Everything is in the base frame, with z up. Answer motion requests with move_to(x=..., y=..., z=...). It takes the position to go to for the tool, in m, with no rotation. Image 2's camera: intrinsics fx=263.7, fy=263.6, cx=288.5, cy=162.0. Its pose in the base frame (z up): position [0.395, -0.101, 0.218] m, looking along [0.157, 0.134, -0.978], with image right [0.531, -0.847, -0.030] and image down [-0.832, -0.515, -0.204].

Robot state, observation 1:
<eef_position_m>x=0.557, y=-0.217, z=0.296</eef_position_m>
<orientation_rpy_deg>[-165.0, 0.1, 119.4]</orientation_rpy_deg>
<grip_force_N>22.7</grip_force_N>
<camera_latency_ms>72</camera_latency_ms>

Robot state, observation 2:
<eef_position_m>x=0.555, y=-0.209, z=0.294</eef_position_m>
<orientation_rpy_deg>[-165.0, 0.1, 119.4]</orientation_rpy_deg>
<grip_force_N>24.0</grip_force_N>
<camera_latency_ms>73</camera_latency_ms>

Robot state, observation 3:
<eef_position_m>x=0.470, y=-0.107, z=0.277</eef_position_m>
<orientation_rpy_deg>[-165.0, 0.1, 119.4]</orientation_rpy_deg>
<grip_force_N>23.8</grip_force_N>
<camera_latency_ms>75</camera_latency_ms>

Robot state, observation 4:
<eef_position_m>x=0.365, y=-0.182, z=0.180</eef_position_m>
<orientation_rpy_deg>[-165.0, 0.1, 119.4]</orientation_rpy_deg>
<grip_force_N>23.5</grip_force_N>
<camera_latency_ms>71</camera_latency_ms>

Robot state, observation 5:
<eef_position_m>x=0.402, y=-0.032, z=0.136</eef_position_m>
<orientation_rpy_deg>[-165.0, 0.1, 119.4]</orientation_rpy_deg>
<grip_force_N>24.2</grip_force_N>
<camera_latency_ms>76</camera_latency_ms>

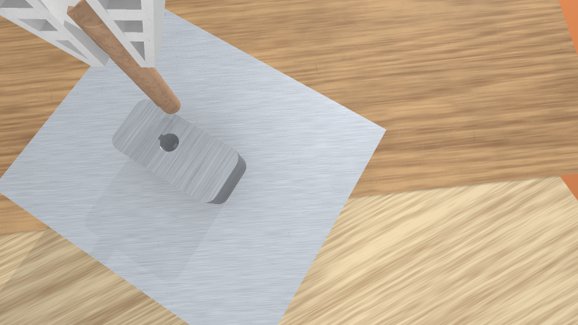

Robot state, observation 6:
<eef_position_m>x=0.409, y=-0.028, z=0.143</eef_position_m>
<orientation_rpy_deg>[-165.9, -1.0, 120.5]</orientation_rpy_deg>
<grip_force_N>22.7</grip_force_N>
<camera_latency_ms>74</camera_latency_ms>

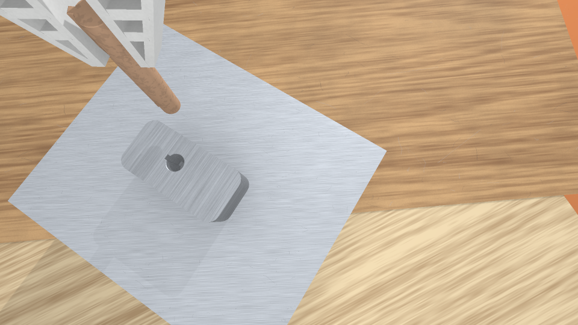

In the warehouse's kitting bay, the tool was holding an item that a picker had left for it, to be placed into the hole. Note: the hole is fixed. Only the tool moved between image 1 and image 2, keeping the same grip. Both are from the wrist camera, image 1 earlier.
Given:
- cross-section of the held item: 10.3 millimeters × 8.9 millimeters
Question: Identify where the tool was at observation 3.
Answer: x=0.470, y=-0.107, z=0.277

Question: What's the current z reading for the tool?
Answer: 0.143

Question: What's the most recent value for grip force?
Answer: 22.7 N
